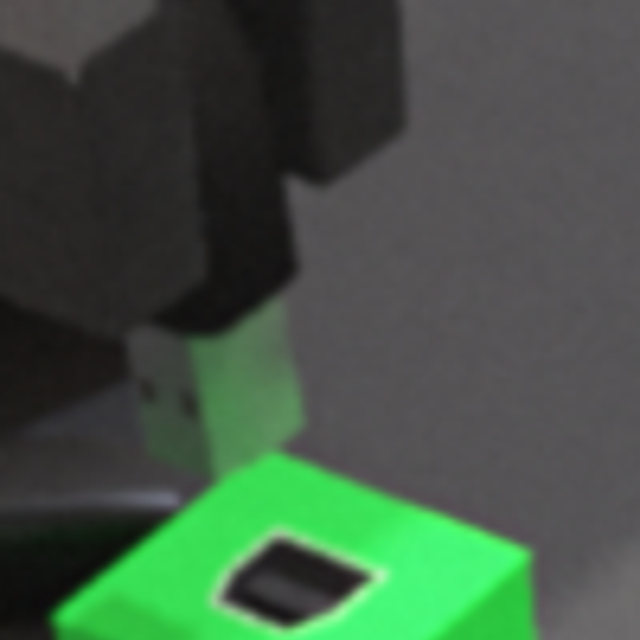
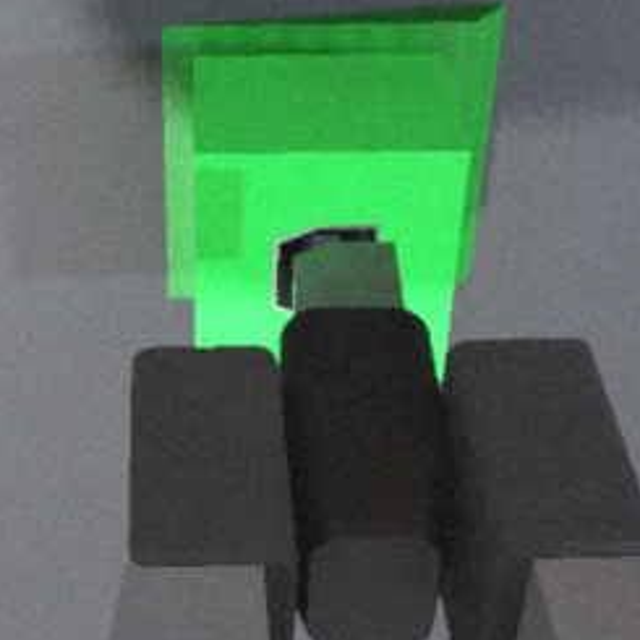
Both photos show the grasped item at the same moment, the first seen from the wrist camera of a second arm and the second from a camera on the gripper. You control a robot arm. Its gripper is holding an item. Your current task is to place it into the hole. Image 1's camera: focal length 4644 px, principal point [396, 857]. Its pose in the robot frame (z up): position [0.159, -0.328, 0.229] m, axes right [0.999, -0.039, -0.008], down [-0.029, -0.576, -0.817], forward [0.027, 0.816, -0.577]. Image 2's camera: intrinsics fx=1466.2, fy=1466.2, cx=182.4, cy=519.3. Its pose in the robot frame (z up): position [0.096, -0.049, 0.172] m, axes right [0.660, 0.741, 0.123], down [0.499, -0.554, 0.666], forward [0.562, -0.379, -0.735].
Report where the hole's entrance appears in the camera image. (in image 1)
[290, 586]
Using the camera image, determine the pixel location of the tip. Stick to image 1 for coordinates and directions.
[220, 441]
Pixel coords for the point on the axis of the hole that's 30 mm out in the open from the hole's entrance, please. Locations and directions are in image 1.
[240, 189]
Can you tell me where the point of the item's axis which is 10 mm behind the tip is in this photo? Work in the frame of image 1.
[195, 311]
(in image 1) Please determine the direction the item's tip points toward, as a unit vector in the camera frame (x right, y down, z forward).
[0.13, 0.75, 0.65]
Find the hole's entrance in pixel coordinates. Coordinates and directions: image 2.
[325, 274]
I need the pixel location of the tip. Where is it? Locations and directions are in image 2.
[341, 286]
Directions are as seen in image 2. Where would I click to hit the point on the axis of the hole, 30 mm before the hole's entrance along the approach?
[356, 521]
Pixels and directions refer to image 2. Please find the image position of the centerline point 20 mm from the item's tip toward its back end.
[357, 450]
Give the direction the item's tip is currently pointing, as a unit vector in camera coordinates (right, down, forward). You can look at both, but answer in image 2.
[0.03, -0.65, 0.76]
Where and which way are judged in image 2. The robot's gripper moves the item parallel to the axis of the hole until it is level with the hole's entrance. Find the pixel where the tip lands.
[332, 221]
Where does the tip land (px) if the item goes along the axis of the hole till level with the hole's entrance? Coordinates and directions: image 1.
[235, 558]
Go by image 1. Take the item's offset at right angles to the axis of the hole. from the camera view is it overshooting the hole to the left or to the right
to the left
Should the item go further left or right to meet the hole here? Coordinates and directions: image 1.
right
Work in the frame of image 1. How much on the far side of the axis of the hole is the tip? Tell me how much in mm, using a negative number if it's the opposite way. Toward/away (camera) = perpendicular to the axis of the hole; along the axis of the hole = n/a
3.7
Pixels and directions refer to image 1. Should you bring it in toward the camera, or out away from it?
In toward the camera
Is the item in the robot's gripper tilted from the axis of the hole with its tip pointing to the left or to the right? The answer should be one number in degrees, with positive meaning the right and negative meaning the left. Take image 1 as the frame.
2
